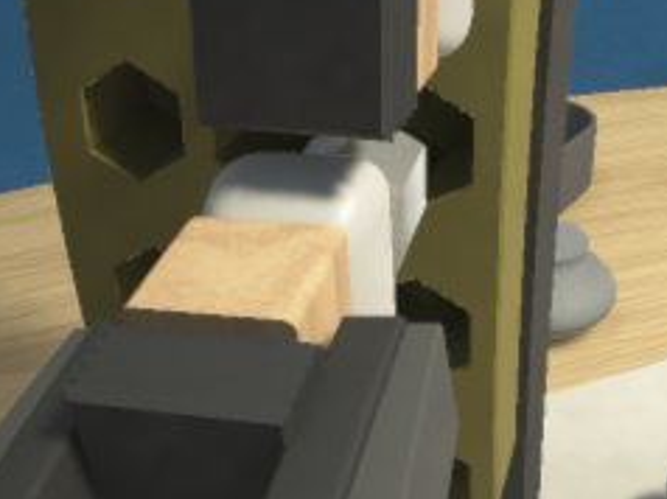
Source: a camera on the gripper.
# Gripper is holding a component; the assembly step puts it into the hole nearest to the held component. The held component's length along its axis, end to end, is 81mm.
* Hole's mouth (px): [412, 146]
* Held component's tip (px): [370, 169]
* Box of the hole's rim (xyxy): [352, 83, 473, 206]
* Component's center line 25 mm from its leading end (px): [329, 243]
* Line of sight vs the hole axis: 30°
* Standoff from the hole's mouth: 1.19 cm
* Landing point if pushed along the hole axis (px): [390, 141]

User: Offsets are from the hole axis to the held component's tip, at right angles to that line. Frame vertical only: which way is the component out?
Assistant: Toward the top

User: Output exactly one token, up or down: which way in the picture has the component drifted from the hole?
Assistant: up

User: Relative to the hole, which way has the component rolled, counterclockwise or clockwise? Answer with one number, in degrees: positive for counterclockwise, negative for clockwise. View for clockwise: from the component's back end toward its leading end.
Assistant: 1

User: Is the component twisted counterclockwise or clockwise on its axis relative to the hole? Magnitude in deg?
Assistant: 1° counterclockwise
